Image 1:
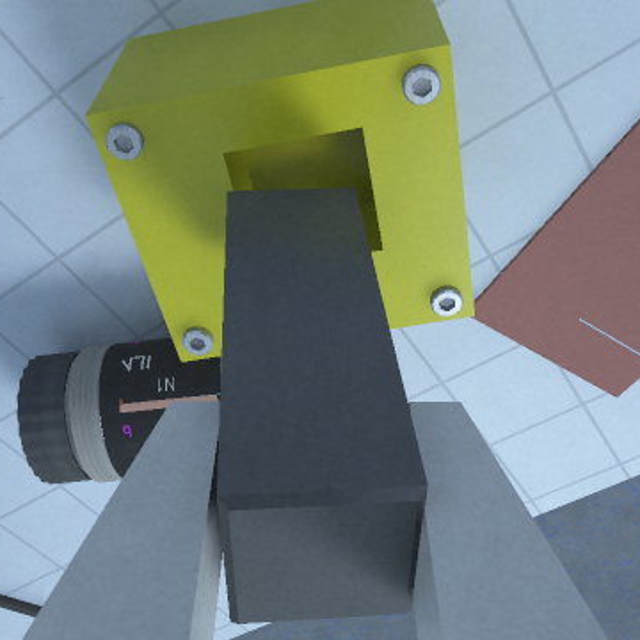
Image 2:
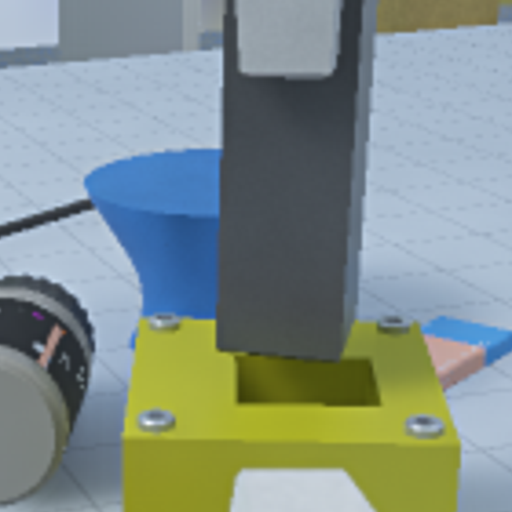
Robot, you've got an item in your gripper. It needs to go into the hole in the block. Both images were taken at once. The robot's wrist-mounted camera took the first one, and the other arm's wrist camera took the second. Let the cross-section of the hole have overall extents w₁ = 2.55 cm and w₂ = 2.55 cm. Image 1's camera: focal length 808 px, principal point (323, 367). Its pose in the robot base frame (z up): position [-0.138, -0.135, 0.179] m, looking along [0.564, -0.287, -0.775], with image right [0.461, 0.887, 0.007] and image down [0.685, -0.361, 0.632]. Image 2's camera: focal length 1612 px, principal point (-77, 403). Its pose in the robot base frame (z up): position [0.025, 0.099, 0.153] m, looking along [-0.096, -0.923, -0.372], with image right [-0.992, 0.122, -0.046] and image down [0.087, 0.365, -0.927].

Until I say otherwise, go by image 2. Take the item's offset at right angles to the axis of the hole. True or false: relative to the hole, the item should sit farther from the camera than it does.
False
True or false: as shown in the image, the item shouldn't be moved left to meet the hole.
True
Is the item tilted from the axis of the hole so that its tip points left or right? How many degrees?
0 degrees
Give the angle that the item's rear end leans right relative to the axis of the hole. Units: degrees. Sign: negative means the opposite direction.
0
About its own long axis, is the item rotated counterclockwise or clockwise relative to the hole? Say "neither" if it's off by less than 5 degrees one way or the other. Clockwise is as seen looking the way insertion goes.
Clockwise
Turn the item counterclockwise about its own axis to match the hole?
Yes
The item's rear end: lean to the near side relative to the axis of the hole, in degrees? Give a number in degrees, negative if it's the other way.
4
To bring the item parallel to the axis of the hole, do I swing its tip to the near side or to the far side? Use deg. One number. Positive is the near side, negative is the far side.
4
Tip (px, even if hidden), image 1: (292, 242)
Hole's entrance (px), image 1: (306, 203)
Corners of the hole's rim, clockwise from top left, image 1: (222, 153), (362, 127), (383, 250), (256, 271)
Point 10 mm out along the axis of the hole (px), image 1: (305, 230)
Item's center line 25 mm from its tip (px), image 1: (299, 320)
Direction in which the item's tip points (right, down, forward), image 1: [-0.08, -0.62, 0.78]
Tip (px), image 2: (287, 336)
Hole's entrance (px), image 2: (305, 379)
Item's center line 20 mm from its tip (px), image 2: (291, 235)
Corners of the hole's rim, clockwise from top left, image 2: (234, 355), (370, 357), (382, 406), (236, 404)
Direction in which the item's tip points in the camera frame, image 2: [0.06, 0.90, 0.44]
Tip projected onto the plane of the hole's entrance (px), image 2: (285, 373)
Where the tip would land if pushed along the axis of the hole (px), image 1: (293, 222)
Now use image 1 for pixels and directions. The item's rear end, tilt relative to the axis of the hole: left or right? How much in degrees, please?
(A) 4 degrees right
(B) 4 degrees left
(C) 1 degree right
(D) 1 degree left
A
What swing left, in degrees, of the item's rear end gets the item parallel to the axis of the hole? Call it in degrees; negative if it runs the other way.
4
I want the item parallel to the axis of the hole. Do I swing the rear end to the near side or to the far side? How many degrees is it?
1 degree to the far side
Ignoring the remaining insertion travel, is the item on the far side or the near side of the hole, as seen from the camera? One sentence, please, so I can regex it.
It is on the far side.
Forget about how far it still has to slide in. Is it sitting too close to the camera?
No
